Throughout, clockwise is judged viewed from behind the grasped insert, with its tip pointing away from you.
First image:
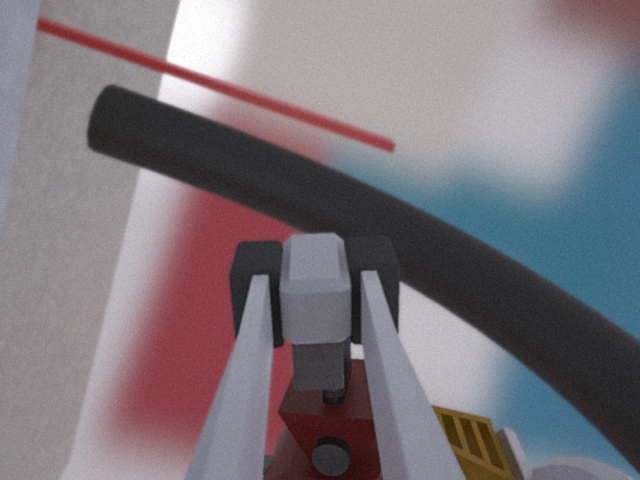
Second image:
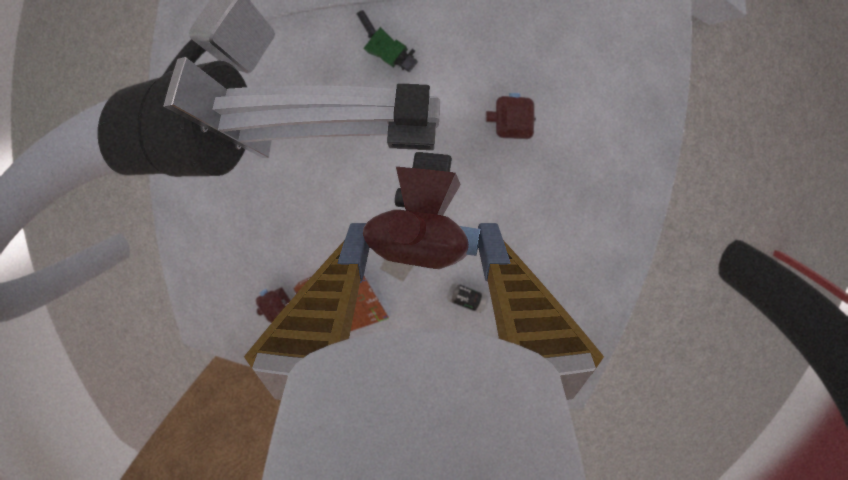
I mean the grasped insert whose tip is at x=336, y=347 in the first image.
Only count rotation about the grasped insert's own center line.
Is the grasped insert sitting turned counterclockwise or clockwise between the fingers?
counterclockwise
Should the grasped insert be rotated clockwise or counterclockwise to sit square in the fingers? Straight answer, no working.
clockwise
